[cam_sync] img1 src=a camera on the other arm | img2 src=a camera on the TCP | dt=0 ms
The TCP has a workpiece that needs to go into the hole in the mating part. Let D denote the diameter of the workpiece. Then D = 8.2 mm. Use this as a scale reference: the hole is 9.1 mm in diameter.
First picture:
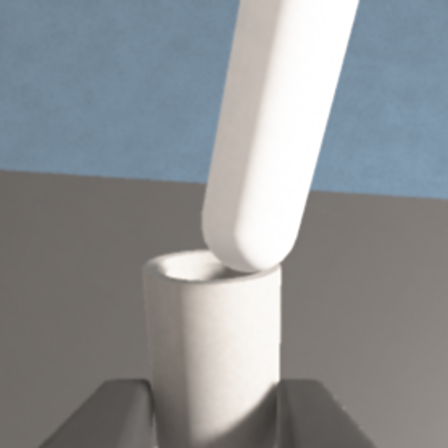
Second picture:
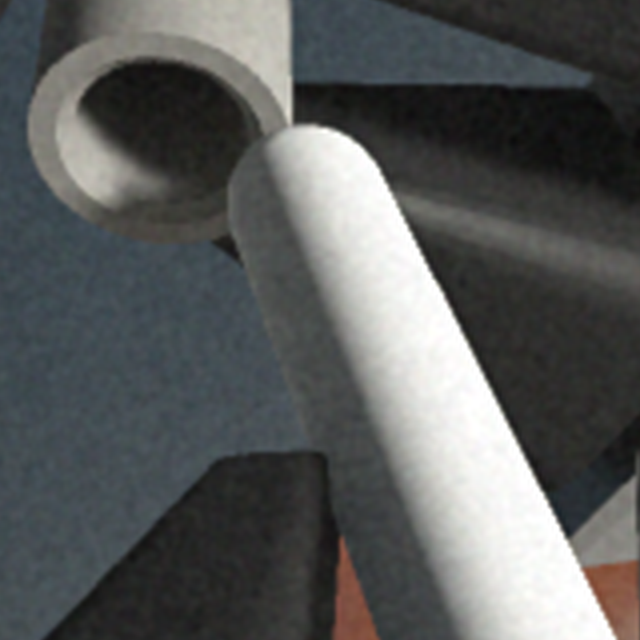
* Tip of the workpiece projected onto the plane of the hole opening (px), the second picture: [291, 153]
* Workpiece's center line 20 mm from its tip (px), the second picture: [384, 385]
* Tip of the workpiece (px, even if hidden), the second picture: [291, 169]

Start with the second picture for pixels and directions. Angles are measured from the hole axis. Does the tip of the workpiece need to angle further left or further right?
Further right

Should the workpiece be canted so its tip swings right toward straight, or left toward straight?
Right
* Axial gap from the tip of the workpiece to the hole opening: 1.3 mm
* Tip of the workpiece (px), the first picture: [239, 267]
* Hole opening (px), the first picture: [211, 265]
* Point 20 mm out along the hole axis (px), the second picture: [144, 414]

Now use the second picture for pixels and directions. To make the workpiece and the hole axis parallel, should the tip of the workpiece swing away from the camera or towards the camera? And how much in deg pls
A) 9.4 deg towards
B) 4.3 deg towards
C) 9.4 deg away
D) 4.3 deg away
A

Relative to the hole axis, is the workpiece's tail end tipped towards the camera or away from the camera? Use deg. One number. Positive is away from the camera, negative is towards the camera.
-9.4
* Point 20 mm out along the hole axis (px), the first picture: [203, 26]

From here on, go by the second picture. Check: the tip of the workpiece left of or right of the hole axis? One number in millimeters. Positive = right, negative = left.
6.7

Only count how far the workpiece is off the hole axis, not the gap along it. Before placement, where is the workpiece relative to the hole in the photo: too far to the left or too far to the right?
It's too far to the right.
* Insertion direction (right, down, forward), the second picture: [-0.13, -0.77, 0.63]
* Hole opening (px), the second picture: [162, 144]
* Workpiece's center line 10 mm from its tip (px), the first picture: [265, 150]
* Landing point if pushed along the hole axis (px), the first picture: [239, 282]

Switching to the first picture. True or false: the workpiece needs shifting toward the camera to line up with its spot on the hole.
False

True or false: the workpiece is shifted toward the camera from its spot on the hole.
True

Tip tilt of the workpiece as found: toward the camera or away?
As found, the tip is tilted 6.7° away from the camera.

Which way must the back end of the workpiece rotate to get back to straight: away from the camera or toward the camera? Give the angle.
Away from the camera, 6.7°
